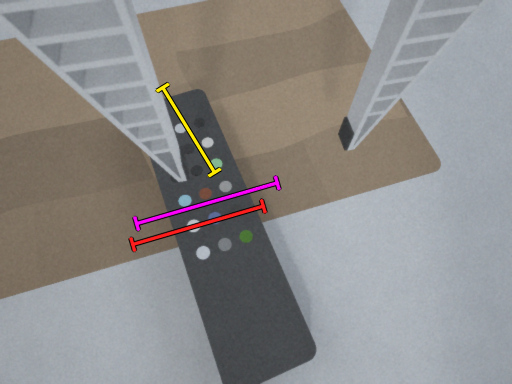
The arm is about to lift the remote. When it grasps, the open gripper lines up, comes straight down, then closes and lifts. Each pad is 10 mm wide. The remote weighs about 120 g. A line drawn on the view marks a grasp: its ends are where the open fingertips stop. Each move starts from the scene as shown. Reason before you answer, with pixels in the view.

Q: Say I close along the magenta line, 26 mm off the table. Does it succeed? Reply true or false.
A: Open fingertips: [136, 223] and [277, 182]
Way in: clear.
Between the pads: nothing. They close 8 mm short of it.
Answer: false

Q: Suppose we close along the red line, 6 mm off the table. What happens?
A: Open fingertips: [132, 244] and [263, 206]
Way in: clear.
The fingers overlap it by 12 mm from their tips.
Width at the pads: 45 mm
Once gripped, the pads press on it head-on.
Weight: about 120 g
Center of mass: [214, 218], 1 mm horizontally from the middle of where it's gripped
The pads can hold that.
Answer: It's held firmly, and lifts cleanly.
